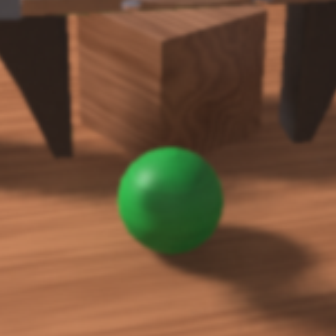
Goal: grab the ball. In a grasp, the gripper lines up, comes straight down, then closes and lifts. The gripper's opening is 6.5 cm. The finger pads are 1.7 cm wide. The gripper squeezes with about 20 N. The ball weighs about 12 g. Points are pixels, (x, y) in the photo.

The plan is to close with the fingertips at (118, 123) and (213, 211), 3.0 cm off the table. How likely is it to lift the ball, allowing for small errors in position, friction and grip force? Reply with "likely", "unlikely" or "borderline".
unlikely
